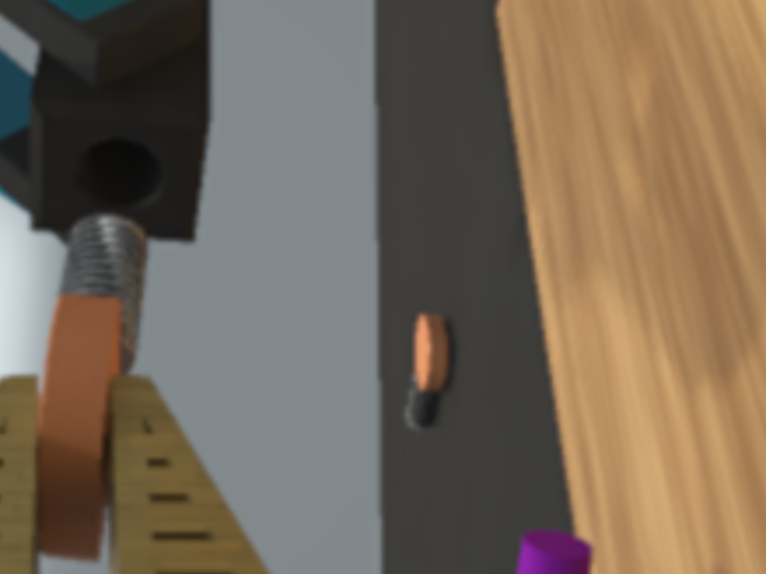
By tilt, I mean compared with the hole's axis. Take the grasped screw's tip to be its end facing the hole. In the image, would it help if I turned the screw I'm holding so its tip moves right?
No
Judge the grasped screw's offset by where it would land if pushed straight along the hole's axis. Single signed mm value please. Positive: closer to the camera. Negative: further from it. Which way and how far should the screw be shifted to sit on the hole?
1.5
